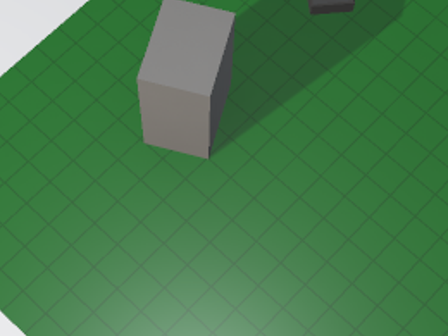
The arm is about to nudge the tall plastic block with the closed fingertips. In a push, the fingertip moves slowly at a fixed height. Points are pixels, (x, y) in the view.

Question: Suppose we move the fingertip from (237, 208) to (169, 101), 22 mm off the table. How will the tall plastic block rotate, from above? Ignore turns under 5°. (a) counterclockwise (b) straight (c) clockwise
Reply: c
